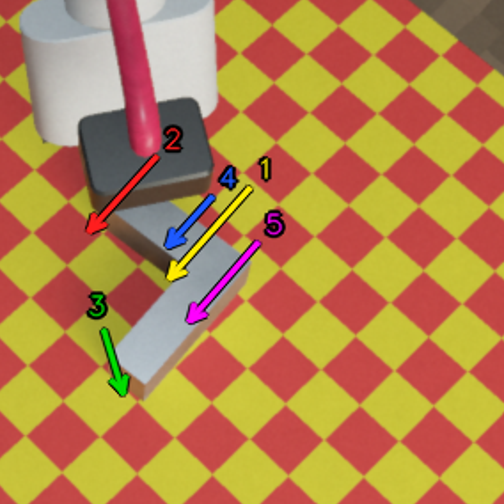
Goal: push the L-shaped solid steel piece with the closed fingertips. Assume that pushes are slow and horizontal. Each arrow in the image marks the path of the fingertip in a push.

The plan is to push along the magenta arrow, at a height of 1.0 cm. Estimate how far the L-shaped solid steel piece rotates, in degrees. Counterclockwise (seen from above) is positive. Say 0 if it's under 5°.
-34
